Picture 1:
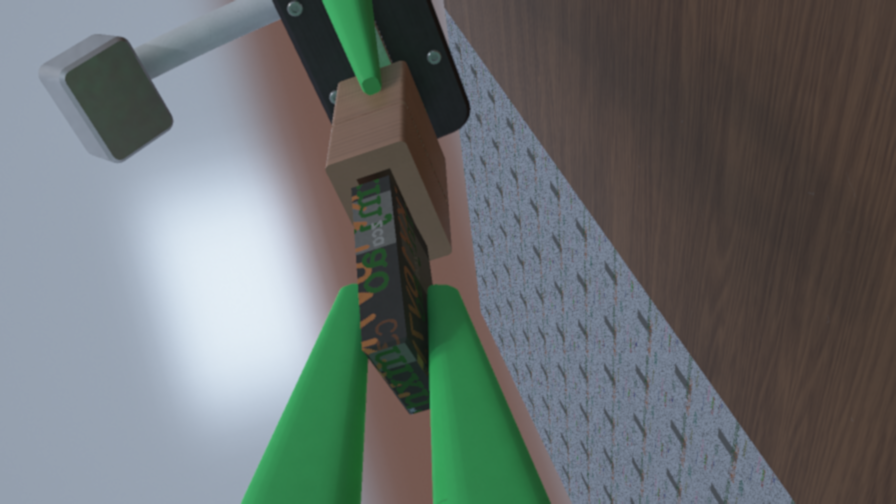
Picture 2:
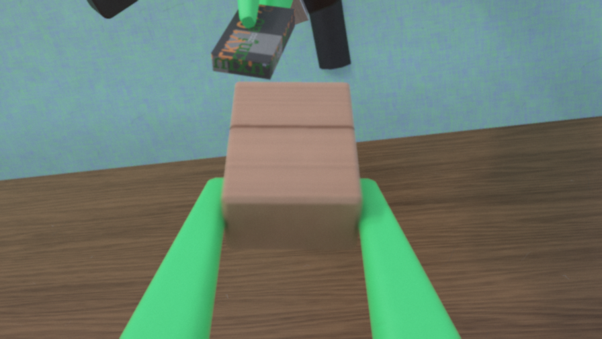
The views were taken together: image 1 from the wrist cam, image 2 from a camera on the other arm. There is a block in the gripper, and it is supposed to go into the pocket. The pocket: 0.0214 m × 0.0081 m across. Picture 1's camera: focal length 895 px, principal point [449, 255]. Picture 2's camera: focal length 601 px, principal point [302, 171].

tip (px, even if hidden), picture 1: [390, 216]
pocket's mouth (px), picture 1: [390, 211]
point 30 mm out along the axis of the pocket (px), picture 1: [388, 291]
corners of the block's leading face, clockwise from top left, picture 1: [355, 187], [386, 176], [423, 242], [394, 252]
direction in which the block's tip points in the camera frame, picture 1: [-0.12, -0.74, 0.67]
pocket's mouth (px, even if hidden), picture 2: [292, 109]
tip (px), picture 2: [240, 67]
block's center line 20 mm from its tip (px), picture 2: [256, 36]
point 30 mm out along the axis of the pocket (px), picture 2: [292, 51]
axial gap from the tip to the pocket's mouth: 31.8 mm
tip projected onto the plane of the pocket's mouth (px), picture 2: [233, 128]
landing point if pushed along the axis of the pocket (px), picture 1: [392, 136]
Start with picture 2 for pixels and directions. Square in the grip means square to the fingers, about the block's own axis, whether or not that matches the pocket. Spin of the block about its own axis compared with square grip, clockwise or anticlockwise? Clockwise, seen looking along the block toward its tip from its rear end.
anticlockwise
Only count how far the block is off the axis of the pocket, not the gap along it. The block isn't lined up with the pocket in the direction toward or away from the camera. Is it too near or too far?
Too far
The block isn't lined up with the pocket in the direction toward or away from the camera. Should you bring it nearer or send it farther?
Nearer
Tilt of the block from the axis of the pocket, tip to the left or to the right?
left
